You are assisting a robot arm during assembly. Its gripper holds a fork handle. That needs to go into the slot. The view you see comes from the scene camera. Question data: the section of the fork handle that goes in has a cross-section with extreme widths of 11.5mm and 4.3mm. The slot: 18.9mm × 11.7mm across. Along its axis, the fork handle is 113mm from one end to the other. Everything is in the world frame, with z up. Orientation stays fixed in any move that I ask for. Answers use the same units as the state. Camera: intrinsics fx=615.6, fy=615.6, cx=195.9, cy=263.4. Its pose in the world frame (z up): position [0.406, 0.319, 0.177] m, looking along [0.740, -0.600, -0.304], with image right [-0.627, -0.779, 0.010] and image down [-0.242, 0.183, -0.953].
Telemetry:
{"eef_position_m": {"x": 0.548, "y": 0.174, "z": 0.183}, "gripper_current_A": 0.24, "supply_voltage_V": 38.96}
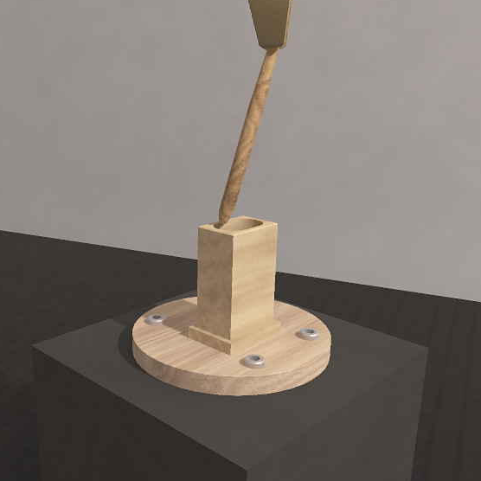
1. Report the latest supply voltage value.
38.96 V
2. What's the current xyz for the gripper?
{"x": 0.548, "y": 0.174, "z": 0.183}
